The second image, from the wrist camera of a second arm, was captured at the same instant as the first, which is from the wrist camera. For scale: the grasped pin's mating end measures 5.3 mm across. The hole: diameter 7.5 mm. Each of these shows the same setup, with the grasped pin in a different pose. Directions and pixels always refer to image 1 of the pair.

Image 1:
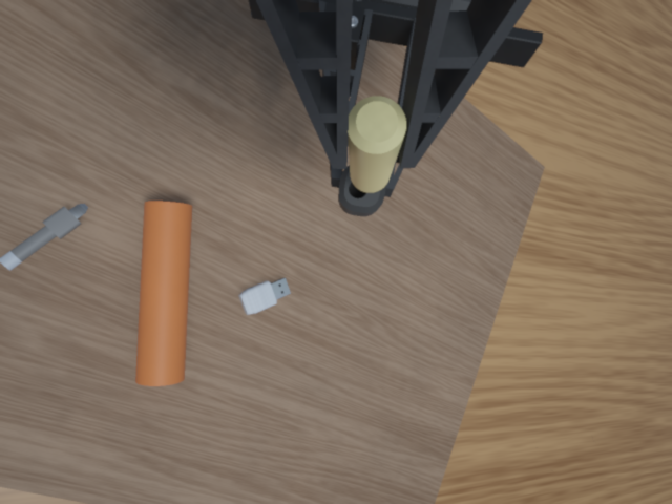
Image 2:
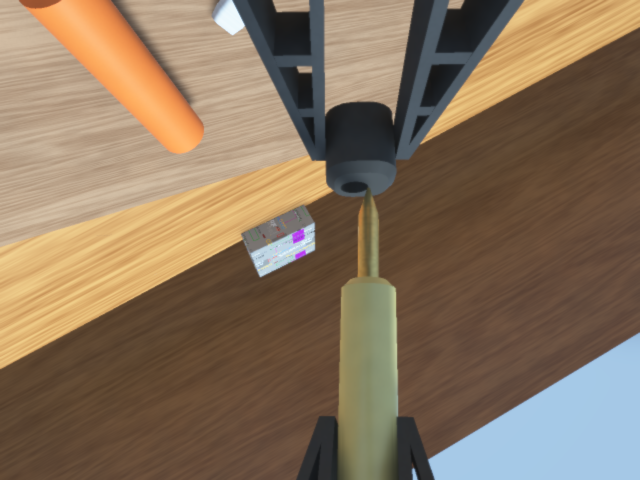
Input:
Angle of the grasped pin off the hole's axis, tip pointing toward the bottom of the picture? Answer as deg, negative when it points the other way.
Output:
3

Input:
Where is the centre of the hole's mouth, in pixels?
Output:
(358,189)

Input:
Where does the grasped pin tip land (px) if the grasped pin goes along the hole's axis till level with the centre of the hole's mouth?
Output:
(367,189)

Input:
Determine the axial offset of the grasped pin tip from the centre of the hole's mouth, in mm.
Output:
0.6 mm

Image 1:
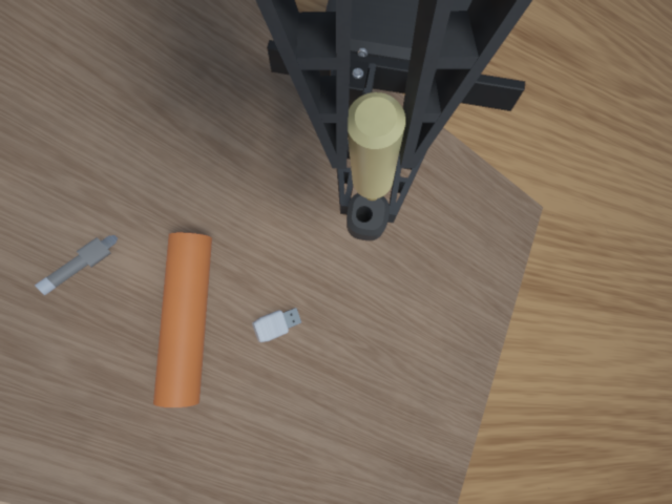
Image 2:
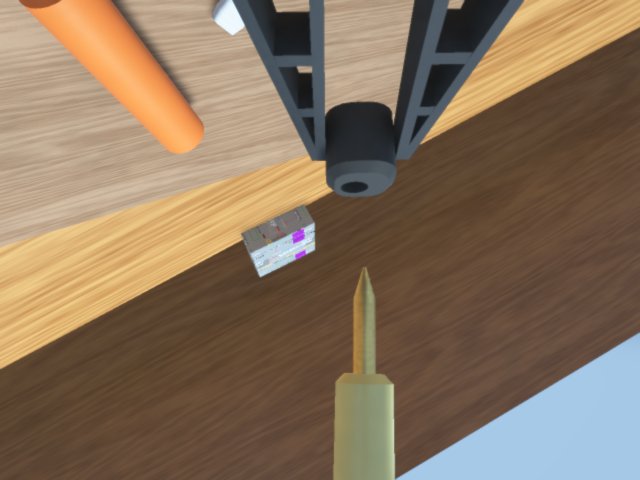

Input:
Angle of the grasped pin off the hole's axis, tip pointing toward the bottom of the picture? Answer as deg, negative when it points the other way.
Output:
0

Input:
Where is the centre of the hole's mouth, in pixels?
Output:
(364,214)

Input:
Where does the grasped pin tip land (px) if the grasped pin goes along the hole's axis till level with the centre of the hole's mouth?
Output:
(368,210)

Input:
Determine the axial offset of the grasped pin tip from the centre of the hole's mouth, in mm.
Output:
22.3 mm

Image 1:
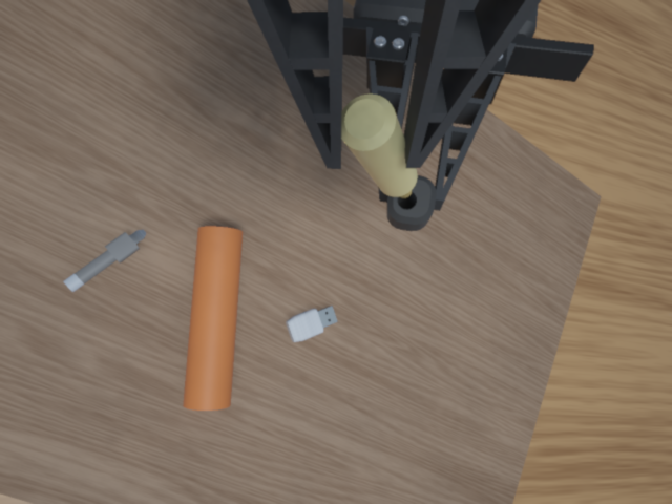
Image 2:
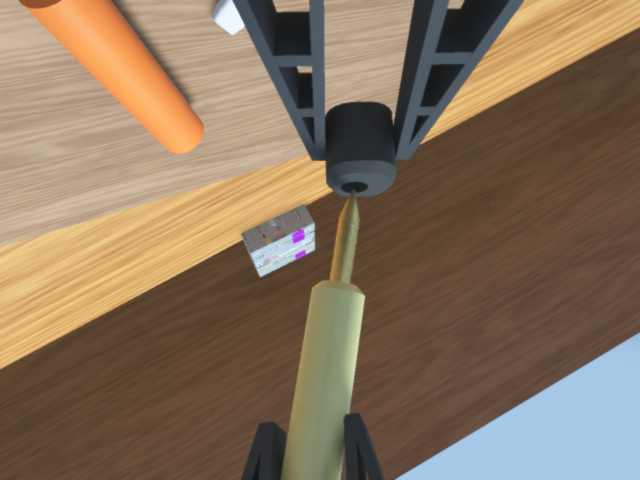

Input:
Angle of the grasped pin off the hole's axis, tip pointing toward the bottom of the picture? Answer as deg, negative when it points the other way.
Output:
0

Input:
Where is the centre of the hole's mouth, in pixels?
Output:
(407,200)

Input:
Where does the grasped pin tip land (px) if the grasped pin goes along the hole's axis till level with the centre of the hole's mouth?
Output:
(406,196)

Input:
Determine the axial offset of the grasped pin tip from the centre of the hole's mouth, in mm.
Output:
1.4 mm

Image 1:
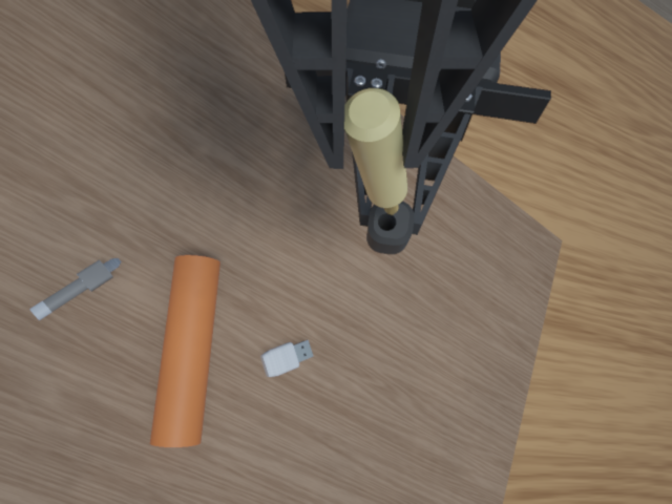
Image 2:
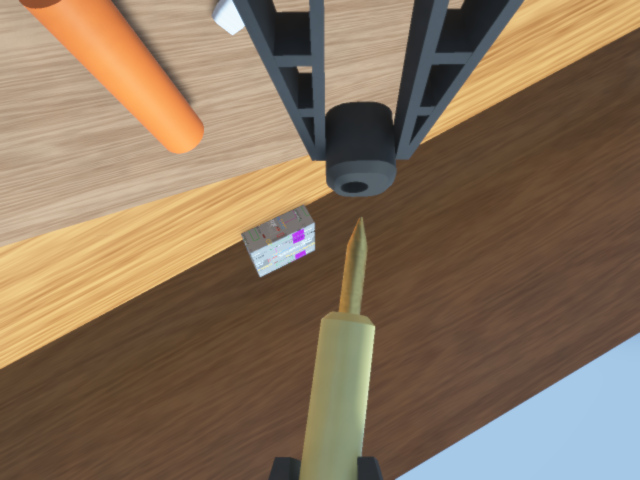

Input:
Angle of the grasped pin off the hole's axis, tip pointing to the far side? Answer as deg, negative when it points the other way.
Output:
3

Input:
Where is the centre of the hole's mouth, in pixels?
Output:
(387,222)

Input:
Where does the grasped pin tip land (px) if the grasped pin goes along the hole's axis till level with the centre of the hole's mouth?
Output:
(390,220)

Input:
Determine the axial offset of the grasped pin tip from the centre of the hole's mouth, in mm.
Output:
8.8 mm
